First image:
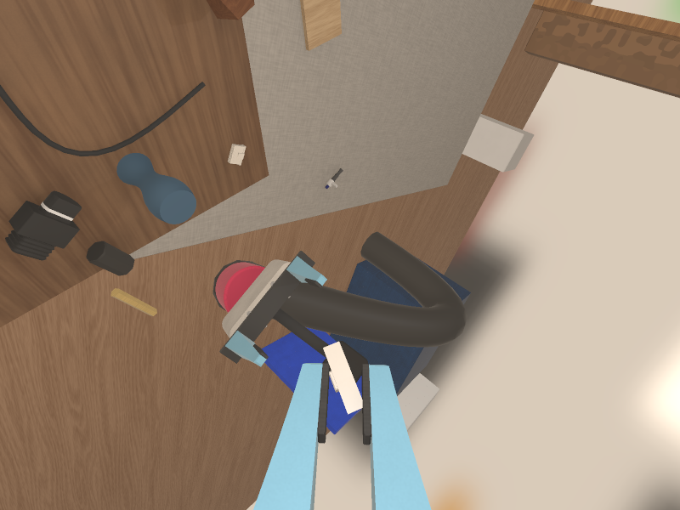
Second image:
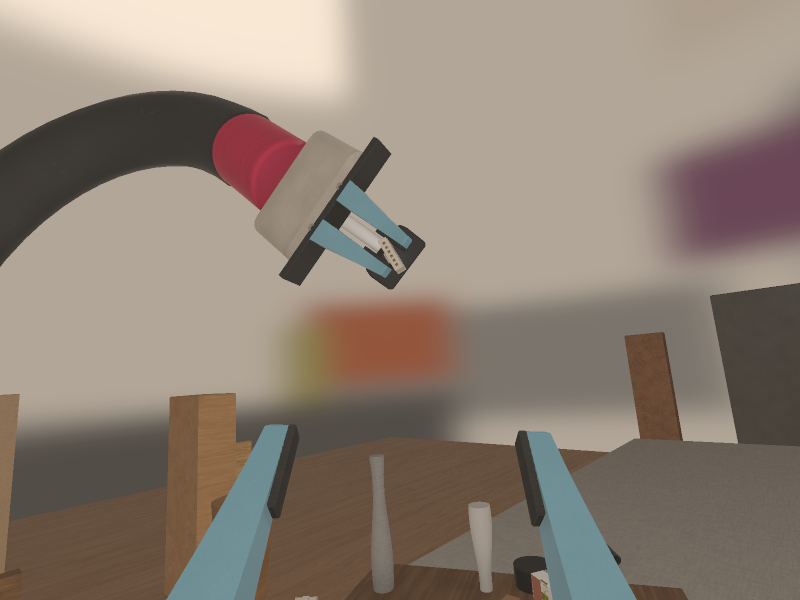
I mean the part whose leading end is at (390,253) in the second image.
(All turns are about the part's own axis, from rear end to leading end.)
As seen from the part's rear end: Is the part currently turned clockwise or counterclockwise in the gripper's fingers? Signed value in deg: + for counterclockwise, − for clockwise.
23
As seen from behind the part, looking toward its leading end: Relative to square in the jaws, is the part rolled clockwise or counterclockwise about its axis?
Counterclockwise
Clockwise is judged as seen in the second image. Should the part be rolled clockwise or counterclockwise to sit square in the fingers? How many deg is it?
23° counterclockwise
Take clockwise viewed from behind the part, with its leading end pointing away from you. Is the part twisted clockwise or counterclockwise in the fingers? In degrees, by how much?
23° counterclockwise
